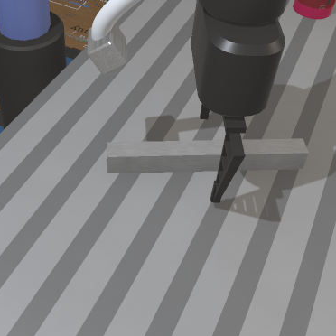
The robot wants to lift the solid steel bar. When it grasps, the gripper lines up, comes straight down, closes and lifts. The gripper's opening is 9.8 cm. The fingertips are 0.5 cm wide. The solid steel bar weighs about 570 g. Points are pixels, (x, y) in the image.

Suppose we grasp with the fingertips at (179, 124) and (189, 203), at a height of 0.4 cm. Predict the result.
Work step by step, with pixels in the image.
Way in: clear.
The fingers overlap it by 1.8 cm from their tips.
Width at the pads: 1.8 cm
Once gripped, the pads press on it head-on.
Weight: about 570 g
Center of mass: (206, 155), 2.0 cm horizontally from the middle of where it's gripped
The pads can hold that.
Answer: It's held firmly, and lifts cleanly.
